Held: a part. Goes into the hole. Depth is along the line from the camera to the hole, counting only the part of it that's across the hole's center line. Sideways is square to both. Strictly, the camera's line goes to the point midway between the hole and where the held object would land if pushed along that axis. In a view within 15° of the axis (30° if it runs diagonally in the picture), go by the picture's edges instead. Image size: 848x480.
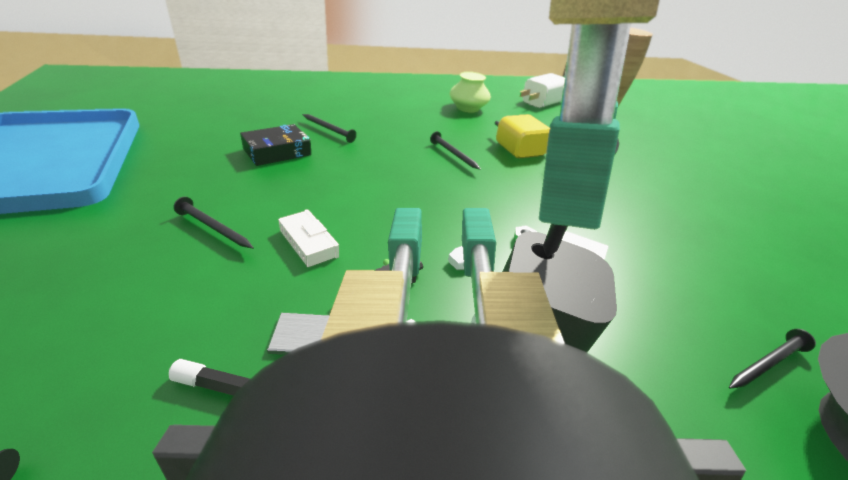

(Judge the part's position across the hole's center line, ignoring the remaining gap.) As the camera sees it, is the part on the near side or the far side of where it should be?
the near side

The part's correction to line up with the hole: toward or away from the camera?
Away

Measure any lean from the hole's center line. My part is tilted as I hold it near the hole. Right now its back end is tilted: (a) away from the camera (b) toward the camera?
b

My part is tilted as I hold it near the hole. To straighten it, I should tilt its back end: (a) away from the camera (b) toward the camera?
a

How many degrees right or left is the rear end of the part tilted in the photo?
2.9° left.

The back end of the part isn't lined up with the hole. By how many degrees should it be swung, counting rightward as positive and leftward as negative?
+2.9°
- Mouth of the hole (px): (542, 251)
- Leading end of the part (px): (546, 256)
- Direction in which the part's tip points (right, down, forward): [0.09, 0.47, 0.88]
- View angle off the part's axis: 27.7°
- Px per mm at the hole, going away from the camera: 1.5

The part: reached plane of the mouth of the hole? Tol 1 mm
Yes
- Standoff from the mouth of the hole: 0 mm
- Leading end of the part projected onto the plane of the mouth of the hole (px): (546, 256)
